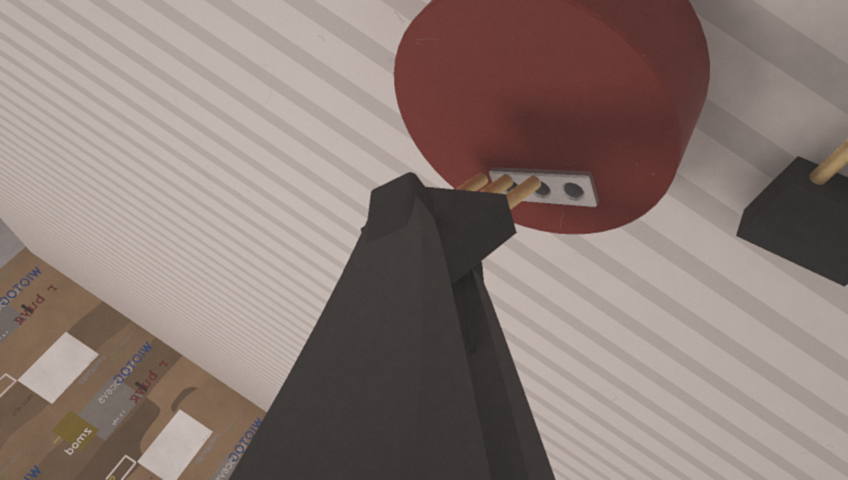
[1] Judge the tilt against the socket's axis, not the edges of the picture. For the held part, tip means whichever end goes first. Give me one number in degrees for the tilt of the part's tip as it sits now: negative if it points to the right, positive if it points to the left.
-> -17.0°
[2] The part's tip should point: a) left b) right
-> a
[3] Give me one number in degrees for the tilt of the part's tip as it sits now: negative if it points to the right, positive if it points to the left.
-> -17.0°
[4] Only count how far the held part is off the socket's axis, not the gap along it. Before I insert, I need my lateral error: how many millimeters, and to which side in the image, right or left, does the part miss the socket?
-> 7.5 mm, left
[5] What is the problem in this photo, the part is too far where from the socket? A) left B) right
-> A
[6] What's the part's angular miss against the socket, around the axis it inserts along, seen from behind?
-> 6.6 degrees counterclockwise
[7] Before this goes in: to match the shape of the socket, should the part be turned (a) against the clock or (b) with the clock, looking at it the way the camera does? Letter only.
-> b
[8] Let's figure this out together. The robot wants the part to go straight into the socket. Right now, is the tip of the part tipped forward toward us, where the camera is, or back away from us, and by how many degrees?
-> Back away from us, 4.8 degrees.
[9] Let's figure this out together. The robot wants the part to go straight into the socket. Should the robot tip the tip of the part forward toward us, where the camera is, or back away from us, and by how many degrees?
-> Forward toward us, 4.8 degrees.
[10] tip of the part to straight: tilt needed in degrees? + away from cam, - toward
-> -4.8°
